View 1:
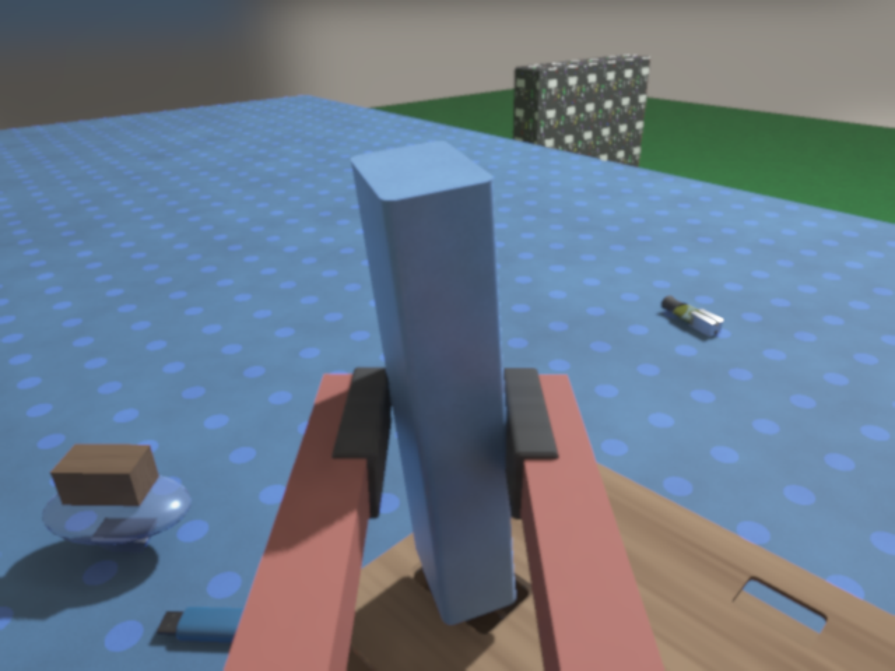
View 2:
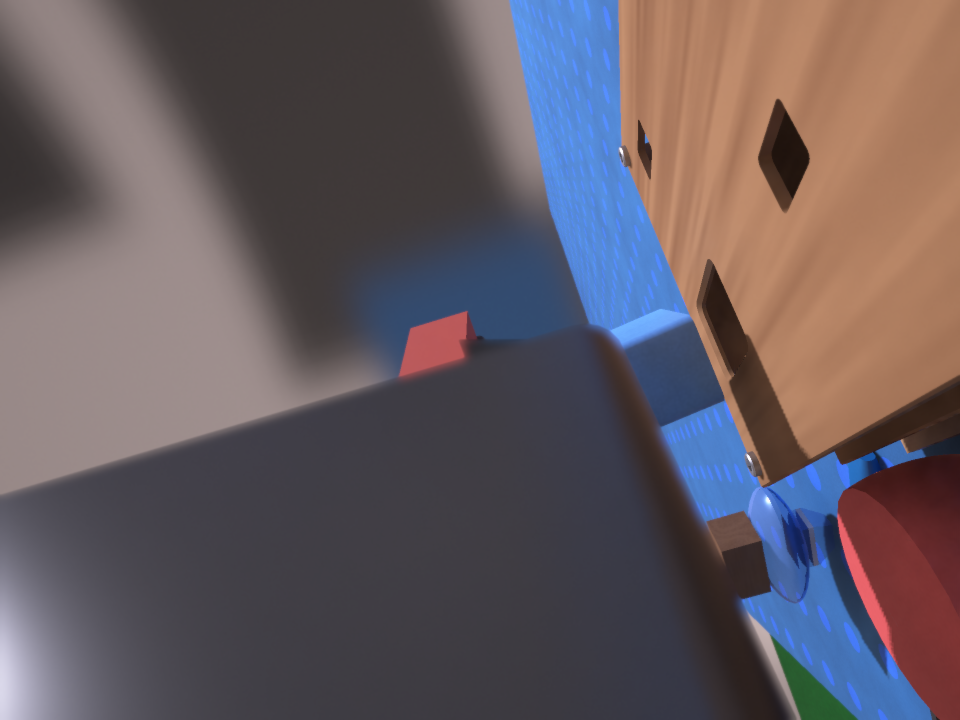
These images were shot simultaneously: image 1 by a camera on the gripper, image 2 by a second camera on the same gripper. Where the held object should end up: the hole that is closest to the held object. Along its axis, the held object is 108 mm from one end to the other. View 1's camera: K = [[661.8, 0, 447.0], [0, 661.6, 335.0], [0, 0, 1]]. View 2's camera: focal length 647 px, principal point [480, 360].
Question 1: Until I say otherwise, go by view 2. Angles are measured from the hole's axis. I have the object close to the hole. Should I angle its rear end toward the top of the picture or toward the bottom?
Top

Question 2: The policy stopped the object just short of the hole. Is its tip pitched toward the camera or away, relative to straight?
Its tip is pitched away from the camera.

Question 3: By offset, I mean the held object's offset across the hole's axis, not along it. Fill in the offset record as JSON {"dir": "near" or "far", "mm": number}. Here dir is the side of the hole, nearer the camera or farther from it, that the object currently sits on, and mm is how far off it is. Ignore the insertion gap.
{"dir": "near", "mm": 2.5}

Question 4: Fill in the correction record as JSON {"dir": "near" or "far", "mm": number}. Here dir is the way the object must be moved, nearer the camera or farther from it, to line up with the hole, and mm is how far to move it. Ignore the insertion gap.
{"dir": "far", "mm": 2.5}

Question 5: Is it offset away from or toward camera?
Toward

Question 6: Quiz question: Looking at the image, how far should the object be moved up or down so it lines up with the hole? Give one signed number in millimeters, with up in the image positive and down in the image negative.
+3.7 mm

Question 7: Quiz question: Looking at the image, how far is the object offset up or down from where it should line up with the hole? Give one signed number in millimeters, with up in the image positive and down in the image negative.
-3.7 mm

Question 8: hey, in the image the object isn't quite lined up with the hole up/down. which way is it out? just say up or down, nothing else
down
